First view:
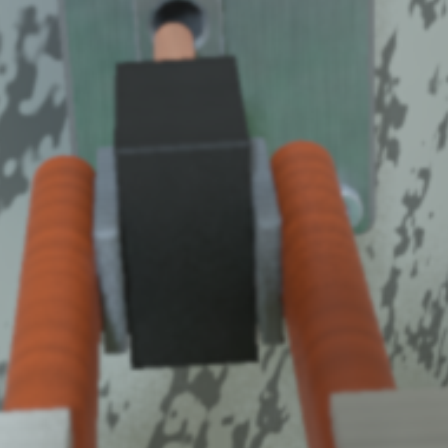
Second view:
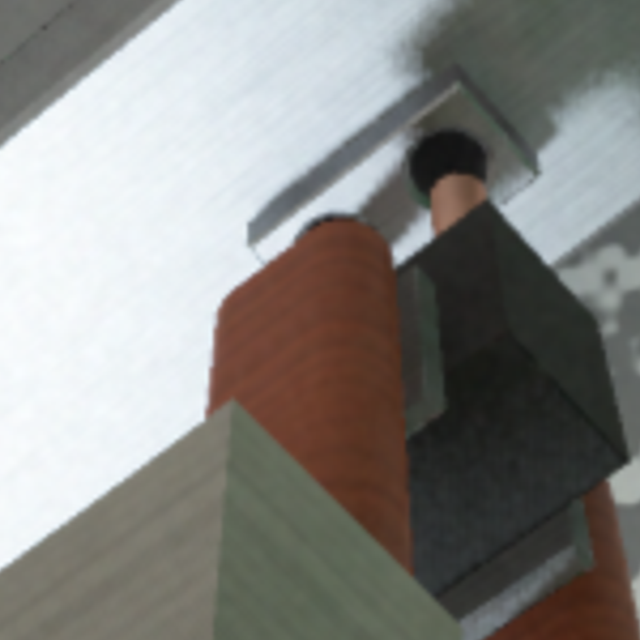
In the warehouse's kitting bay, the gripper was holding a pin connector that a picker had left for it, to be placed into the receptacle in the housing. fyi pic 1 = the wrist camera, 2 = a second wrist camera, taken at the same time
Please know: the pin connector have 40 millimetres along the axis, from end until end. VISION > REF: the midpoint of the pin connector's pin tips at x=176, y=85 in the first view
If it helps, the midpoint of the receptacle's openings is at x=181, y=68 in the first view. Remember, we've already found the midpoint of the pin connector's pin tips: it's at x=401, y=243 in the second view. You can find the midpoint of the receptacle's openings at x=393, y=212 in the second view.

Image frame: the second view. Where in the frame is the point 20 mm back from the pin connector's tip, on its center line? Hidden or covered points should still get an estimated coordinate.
x=409, y=360

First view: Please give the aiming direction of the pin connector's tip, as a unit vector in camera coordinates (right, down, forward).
[-0.01, -0.35, 0.94]

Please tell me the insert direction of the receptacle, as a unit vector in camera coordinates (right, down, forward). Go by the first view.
[-0.01, -0.35, 0.94]

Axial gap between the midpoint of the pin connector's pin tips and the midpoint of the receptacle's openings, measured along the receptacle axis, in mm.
4.8 mm

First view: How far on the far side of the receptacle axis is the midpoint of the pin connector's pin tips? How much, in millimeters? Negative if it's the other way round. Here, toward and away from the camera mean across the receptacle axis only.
0.0

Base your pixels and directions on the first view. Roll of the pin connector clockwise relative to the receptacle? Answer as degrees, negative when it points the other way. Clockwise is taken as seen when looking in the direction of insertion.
0

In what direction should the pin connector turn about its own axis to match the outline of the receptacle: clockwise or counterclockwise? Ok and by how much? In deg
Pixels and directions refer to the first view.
0 degrees

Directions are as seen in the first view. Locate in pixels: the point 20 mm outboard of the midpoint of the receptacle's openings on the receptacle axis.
x=187, y=141

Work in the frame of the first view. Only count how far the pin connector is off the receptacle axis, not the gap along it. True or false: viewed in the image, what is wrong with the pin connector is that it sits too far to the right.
False

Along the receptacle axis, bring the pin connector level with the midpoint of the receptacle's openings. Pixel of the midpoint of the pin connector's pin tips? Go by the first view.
x=174, y=69

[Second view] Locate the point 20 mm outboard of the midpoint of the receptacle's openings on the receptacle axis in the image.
x=399, y=323

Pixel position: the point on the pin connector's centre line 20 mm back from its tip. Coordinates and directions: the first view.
x=181, y=162

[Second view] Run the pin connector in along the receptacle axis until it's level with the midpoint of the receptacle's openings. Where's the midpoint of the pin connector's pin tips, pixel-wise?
x=400, y=219

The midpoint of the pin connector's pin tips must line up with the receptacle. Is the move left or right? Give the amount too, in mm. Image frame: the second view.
0.5 mm left

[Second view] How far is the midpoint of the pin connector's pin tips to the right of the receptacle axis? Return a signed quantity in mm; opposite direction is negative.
0.5
